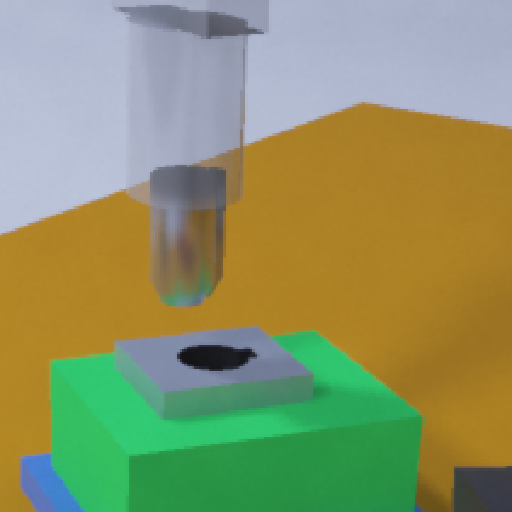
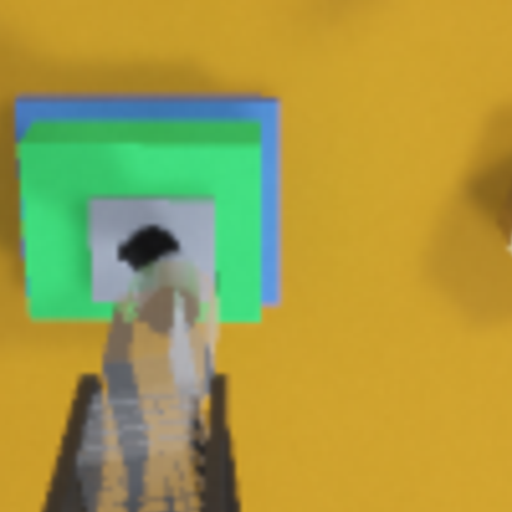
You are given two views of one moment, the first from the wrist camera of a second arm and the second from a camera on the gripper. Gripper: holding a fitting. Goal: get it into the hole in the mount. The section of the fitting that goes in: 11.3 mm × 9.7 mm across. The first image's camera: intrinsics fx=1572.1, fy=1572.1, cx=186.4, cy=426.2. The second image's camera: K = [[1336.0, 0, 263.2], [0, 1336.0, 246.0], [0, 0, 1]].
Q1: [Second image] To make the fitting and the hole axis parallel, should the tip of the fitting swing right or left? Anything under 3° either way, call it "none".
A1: none
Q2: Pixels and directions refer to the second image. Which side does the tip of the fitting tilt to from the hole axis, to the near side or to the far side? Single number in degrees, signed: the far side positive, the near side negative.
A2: -1
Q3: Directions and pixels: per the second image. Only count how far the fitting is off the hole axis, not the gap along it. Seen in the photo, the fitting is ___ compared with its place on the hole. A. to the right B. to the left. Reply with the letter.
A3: A
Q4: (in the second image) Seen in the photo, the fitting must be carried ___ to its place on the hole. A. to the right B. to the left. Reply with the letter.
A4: B
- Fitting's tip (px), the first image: (182, 299)
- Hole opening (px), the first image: (212, 357)
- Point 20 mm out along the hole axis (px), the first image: (218, 232)
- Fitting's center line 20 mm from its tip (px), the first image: (184, 169)
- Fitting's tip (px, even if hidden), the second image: (177, 270)
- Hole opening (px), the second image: (152, 252)
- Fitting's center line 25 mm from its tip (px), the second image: (169, 325)
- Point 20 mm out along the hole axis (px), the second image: (143, 290)
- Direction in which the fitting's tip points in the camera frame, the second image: [-0.01, -0.36, 0.93]
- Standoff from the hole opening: 9.9 mm
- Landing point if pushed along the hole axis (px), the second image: (180, 252)
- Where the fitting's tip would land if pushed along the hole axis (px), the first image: (180, 361)
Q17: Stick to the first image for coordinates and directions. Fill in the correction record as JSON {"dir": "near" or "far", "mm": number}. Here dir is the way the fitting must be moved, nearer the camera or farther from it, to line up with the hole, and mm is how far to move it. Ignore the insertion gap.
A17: {"dir": "far", "mm": 2.1}
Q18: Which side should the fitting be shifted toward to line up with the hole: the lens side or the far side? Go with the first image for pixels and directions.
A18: the far side
